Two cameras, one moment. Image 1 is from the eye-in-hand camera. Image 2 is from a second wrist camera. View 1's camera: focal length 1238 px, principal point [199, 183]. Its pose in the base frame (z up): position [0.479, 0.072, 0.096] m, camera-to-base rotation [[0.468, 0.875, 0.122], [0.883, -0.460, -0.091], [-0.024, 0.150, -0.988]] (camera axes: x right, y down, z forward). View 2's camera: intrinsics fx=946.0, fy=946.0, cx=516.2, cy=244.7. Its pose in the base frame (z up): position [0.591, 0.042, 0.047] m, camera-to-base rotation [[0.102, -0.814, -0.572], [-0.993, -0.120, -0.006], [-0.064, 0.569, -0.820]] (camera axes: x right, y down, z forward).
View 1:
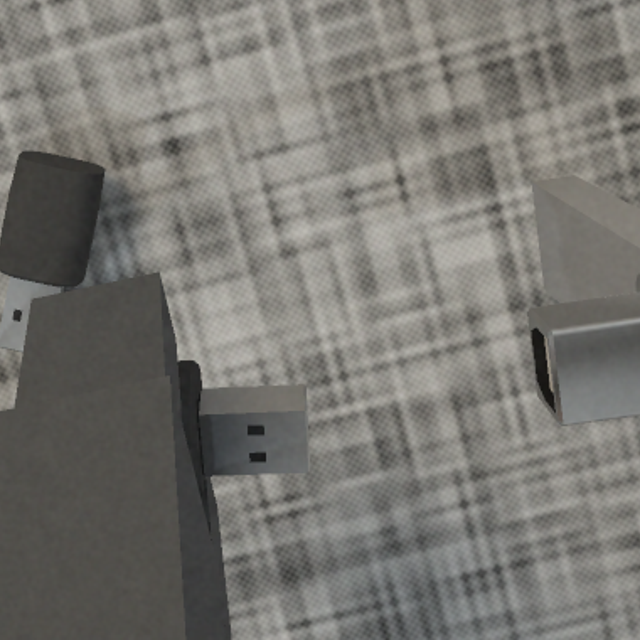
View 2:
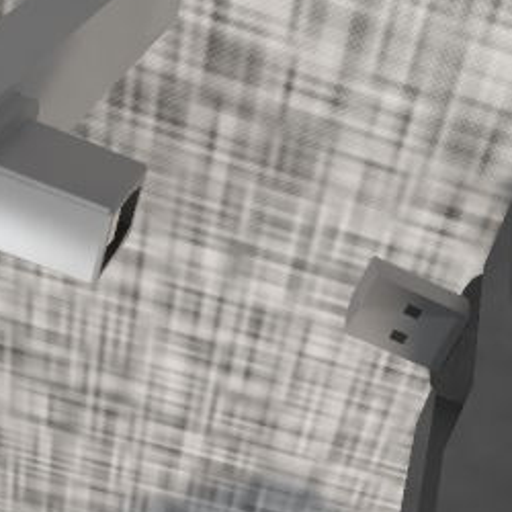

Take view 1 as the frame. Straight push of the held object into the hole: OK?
Not yet. Tilt the held object's back end 6 degrees down in the image, pivoting on its tip. Roll it 14 degrees counterclockwise, as seen from its back end. Move the held object 2.6 mm up in the image and 2.1 mm towards the camera. Then guide it straight in.
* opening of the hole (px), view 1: [542, 365]
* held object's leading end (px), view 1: [308, 423]
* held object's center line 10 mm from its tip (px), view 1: [218, 426]
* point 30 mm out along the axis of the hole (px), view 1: [270, 404]
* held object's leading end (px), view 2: [360, 288]
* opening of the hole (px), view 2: [121, 225]
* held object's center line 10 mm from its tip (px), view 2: [439, 323]
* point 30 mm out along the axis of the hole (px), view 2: [381, 325]
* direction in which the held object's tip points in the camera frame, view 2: [-0.87, -0.42, -0.27]
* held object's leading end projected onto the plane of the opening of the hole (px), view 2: [131, 198]
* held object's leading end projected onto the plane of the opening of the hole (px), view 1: [543, 389]
